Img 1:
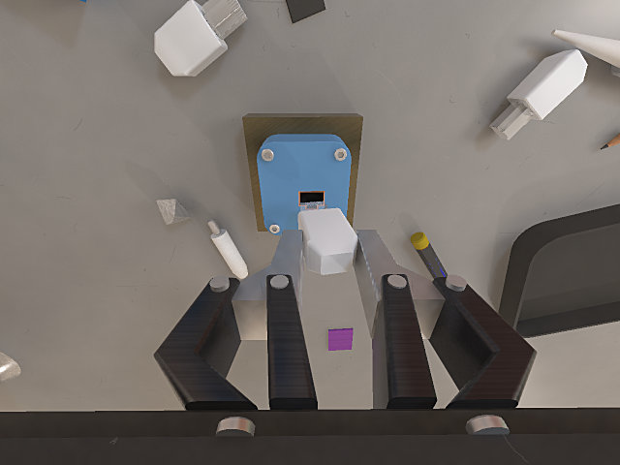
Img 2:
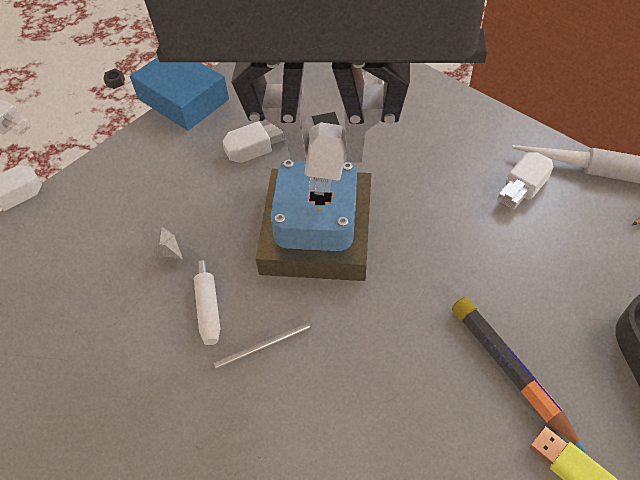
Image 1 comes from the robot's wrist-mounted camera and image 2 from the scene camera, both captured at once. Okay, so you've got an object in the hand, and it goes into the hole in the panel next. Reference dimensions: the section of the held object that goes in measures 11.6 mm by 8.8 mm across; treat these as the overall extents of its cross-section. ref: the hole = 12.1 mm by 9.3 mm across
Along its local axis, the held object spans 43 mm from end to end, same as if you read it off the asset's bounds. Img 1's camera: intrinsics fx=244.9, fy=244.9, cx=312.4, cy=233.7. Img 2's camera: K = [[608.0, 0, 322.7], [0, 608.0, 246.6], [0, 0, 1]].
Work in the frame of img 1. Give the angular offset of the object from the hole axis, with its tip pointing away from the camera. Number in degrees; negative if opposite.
-1.4
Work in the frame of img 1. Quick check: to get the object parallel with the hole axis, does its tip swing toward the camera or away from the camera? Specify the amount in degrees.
1.4° away
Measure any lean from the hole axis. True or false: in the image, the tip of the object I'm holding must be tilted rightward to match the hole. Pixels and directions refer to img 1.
True
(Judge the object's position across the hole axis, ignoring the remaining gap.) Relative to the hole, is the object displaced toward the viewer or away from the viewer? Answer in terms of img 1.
Away from the viewer
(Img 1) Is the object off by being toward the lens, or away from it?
Away from the lens, 1 mm.
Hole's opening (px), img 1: (311, 198)
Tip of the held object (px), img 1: (312, 208)
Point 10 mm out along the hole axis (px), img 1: (312, 207)
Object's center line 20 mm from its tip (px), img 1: (321, 229)
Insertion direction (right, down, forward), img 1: [-0.04, -0.53, 0.85]
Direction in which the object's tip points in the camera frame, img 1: [-0.19, -0.53, 0.83]
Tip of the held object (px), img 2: (319, 186)
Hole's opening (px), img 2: (320, 196)
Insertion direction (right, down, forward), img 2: [0.03, 0.57, 0.82]
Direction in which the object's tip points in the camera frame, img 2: [-0.12, 0.55, 0.83]
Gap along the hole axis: 9 mm
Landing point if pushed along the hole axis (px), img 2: (320, 198)
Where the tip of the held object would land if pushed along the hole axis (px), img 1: (311, 200)
